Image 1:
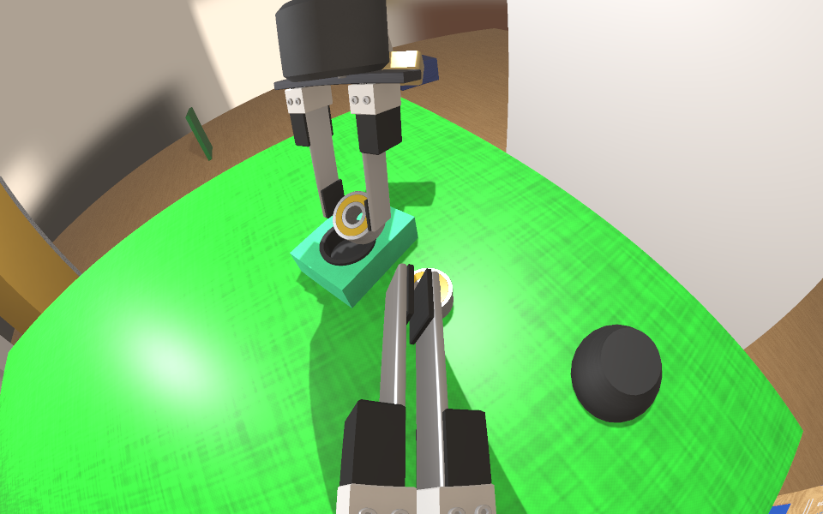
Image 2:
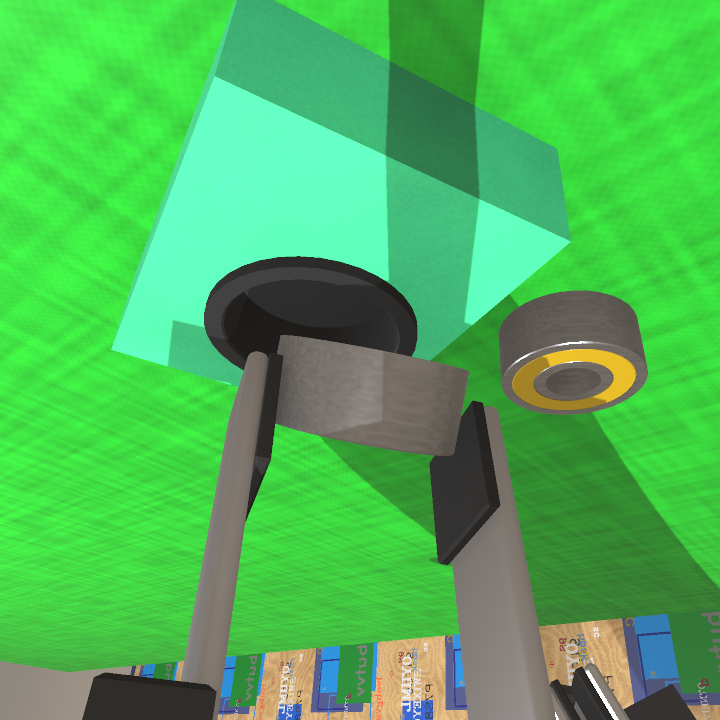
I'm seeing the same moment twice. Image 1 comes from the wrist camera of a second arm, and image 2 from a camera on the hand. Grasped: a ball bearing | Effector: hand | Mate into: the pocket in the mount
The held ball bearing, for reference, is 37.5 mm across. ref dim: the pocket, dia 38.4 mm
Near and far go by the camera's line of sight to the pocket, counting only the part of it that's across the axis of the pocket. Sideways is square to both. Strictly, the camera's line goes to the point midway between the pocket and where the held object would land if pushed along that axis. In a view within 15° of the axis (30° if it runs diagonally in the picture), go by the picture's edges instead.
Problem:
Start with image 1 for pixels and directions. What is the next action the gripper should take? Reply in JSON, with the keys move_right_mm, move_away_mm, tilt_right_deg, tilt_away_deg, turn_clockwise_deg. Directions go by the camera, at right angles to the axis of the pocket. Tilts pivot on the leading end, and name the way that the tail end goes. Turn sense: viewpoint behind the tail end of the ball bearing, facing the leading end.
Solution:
{"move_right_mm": -18.2, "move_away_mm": -1.9, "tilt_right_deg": 22, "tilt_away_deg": 23, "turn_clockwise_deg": 0}
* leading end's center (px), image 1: (364, 220)
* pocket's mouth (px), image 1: (346, 240)
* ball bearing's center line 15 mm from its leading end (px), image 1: (354, 215)
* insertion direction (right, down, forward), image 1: [0.14, 0.63, 0.76]
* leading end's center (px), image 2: (374, 354)
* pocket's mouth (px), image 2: (310, 336)
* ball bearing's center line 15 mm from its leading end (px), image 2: (360, 429)
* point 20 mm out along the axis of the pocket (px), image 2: (300, 417)
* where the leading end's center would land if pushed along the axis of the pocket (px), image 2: (377, 309)
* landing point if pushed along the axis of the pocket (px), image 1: (367, 230)
